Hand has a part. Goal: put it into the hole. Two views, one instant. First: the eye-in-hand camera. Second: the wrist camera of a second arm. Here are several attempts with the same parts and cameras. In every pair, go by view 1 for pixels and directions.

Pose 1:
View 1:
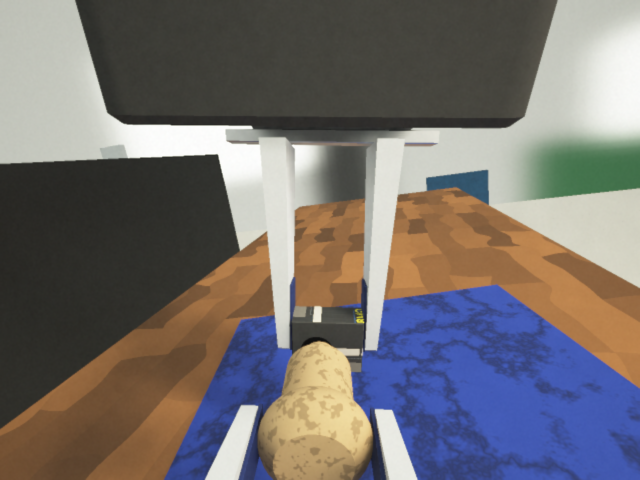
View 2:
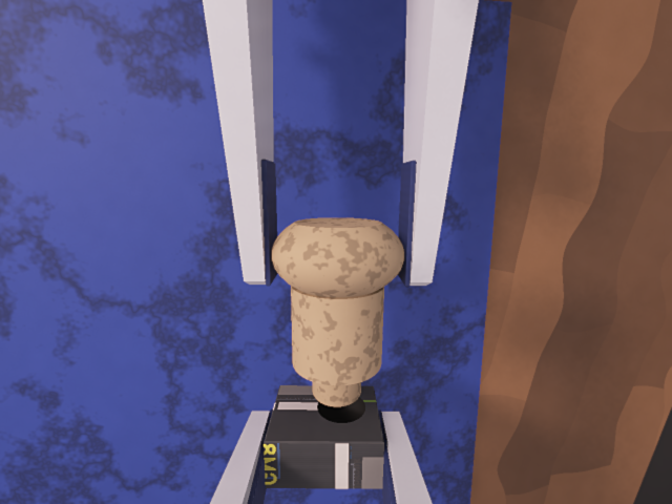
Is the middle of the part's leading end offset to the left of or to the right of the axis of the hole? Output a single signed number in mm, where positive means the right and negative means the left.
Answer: 1
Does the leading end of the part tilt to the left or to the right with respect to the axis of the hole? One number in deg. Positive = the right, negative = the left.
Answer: 0
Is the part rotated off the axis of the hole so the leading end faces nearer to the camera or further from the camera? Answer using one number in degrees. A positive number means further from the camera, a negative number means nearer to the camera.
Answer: 0
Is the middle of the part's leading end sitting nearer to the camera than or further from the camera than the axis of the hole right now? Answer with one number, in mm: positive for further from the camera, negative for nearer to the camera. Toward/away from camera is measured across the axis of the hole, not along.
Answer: -3
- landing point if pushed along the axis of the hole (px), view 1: (319, 345)

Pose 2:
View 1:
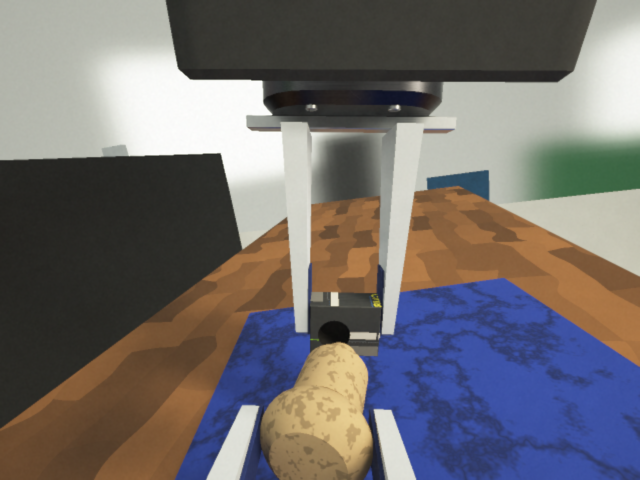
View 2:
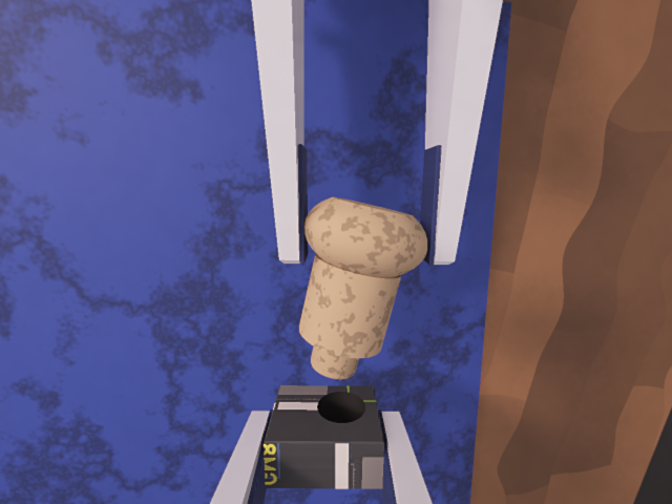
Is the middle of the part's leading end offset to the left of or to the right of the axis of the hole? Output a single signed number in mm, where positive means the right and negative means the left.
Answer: 3
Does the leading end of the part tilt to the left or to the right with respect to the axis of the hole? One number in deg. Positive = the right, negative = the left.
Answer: 13
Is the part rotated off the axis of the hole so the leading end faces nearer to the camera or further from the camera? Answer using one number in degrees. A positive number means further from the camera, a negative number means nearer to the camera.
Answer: 0
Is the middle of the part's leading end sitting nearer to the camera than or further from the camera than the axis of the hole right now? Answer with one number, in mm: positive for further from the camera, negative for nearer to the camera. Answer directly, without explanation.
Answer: 3
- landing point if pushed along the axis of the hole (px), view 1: (339, 340)
